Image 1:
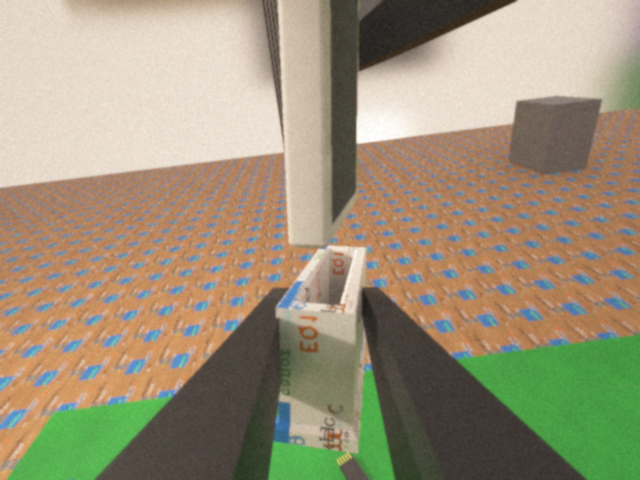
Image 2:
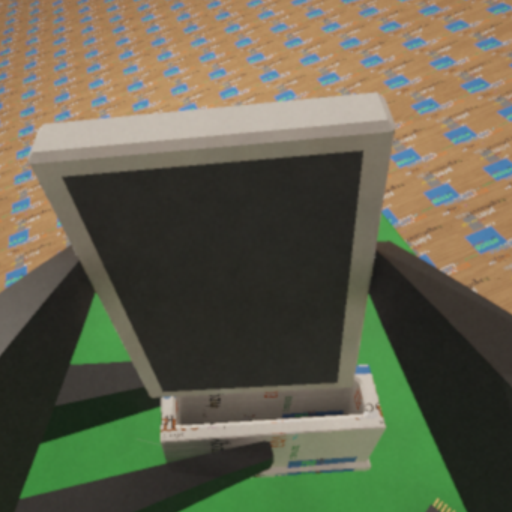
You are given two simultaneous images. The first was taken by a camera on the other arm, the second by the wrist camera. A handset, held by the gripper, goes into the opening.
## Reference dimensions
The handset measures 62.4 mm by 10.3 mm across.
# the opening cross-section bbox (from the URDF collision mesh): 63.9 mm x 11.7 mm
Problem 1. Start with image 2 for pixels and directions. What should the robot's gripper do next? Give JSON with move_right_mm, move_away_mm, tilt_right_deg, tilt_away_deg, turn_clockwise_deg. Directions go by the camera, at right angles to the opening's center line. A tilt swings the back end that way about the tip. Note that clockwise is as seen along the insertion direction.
{"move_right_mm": 7.2, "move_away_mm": 1.5, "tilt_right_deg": 5, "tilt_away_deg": 1, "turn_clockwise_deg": -3}
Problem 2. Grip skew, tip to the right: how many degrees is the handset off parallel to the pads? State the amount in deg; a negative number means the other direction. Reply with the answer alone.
6
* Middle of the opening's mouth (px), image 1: (333, 268)
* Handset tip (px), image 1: (330, 219)
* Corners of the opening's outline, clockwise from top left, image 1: (329, 248), (355, 249), (339, 303), (297, 300)
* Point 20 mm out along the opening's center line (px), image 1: (333, 214)
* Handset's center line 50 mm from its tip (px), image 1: (329, 52)
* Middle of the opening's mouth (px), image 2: (269, 400)
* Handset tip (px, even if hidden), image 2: (249, 377)
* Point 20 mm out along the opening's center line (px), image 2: (273, 375)
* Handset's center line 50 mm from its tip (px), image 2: (234, 290)
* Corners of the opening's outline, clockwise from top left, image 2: (175, 389), (359, 378), (367, 413), (175, 425)
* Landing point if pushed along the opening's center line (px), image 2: (248, 402)
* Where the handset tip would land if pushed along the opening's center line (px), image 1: (330, 274)
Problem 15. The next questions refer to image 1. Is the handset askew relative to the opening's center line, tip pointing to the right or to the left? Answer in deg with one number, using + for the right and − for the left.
1
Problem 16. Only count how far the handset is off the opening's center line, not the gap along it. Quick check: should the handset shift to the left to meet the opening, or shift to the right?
It should shift to the right.
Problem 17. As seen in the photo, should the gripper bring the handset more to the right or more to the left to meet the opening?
It should bring it more to the right.
